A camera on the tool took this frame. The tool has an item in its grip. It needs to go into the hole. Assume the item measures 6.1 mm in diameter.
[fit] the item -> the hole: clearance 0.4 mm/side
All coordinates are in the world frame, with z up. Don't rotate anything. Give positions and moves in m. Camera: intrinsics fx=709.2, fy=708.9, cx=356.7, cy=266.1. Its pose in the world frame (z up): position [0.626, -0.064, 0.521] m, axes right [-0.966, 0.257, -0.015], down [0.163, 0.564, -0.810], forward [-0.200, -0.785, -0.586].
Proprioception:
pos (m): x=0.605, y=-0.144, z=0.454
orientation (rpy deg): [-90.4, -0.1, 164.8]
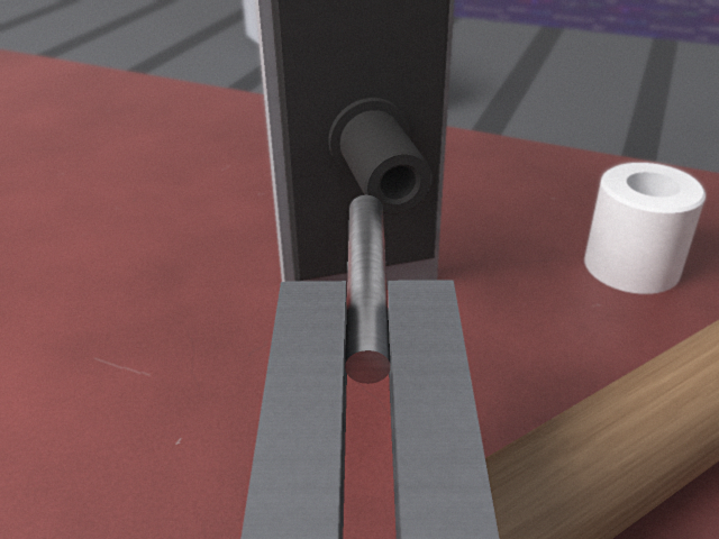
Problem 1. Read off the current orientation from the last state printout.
[-90.4, -0.1, 164.8]
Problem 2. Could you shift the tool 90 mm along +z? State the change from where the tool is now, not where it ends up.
x=0.000, y=0.000, z=0.090
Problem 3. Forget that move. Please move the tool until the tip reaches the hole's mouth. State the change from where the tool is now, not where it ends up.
x=-0.007, y=-0.003, z=0.003
